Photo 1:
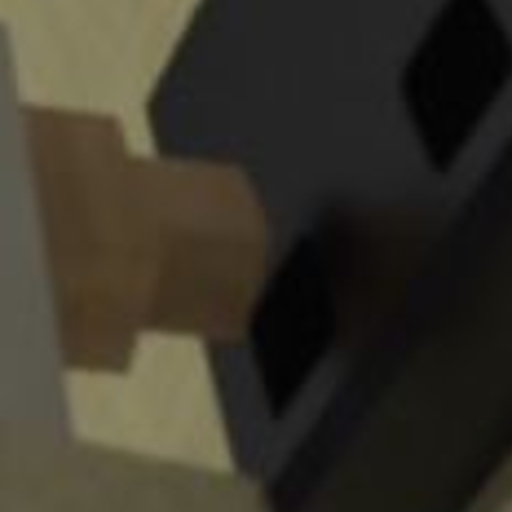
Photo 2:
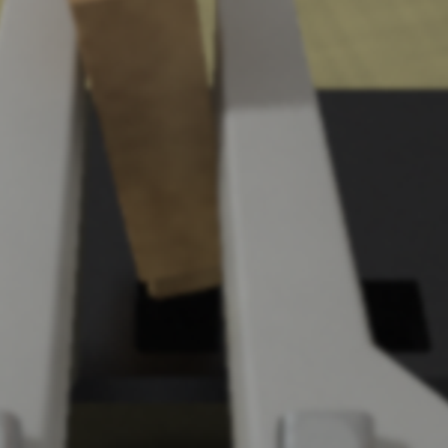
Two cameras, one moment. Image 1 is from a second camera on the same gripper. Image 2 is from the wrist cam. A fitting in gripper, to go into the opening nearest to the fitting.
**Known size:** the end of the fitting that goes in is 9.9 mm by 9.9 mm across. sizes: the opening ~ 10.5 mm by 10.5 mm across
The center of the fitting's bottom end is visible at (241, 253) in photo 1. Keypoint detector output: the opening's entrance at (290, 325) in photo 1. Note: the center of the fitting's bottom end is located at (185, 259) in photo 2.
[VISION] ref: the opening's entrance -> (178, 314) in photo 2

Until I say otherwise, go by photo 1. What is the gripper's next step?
Tilt the fitting's rear end 6.3° toward the top of the picture and 5.9° to the near side, pivoting on its tip. Twist it 8.2° clockwise, as seen from its rear end. Shift the fitting 4.3 mm toward the bottom of the picture and 3.6 mm to the near side. Then push it straight in.
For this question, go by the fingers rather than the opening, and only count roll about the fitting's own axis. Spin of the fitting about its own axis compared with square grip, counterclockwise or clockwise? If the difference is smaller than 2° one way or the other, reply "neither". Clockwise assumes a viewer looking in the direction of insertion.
counterclockwise
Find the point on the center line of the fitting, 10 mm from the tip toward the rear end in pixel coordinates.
(111, 238)
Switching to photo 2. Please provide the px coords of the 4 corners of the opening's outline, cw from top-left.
(135, 278), (220, 278), (224, 352), (134, 352)
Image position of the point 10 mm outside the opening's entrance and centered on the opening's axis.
(179, 260)
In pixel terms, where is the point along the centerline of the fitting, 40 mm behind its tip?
(134, 10)
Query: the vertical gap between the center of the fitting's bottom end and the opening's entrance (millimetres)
3.2 mm
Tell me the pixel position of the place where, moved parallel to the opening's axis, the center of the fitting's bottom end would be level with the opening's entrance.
(185, 276)
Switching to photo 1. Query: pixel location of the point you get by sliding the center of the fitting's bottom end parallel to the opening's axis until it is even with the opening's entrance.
(279, 262)
